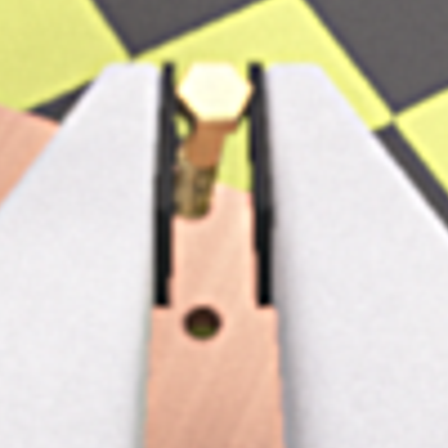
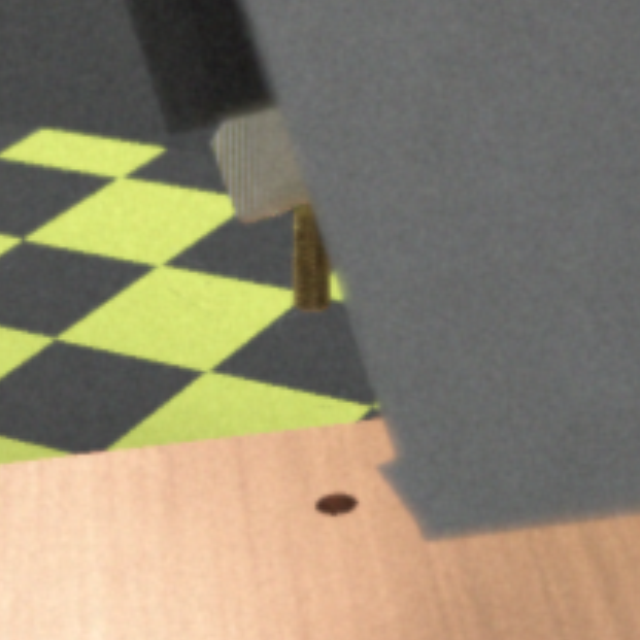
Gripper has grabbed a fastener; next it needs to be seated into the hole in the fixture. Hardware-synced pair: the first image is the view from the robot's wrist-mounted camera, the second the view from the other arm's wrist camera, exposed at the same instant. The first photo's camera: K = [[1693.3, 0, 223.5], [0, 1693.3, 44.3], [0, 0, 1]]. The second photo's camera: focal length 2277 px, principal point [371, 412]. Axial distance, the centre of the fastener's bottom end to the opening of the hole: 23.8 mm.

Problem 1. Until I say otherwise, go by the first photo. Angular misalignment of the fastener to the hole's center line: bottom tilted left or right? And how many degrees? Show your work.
Bottom at [192, 206]
10 mm back along its center line: [203, 149]
If it were straight, that would be at [190, 148]
The difference has a component of 12.4 px right
At about 10.76 px/mm, that's 12.4 / 10.76 = 1.2 mm
Its rear end leans asin(1.2 / 10) = 7° that way, so its bottom points left
Final answer: 7 deg left
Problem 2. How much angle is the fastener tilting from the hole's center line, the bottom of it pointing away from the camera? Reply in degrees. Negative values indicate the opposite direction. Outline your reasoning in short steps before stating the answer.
If it were straight, the fastener would be seen about 33° from end-on
It's seen about 32° from end-on
Its rear end leans 33 - 32 = 1° closer to the camera, so its bottom points farther from the camera
Final answer: 1
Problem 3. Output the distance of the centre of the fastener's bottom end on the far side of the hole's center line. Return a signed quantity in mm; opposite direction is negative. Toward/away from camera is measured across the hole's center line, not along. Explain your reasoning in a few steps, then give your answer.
The first photo: bottom at [192, 206], hole at [202, 323]
The second photo: bottom at [311, 304], hole at [336, 504]
Let g be the gap along the axis, d the offset away from the first photo's camera, and s the offset to the right in the first photo
s ≈ -0.8 mm
In the first photo it looks 11.3 mm out along the axis: 0.48 g + 0.88 d = 11.3
In the second photo it looks 20.2 mm out along the axis: 0.86 g + 0.45 d + 0.24 s = 20.2
Solving: g = 23.8 mm, d = -0.1 mm
Final answer: -0.1
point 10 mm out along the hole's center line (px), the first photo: [201, 276]
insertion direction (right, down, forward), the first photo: [0.00, 0.61, 0.79]
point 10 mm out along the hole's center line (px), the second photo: [328, 421]
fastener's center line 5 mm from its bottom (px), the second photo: [312, 257]
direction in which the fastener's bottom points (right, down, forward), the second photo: [-0.03, 0.90, 0.44]
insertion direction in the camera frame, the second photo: [0.07, 0.88, 0.48]
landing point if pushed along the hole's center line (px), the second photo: [330, 507]
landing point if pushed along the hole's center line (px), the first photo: [194, 324]
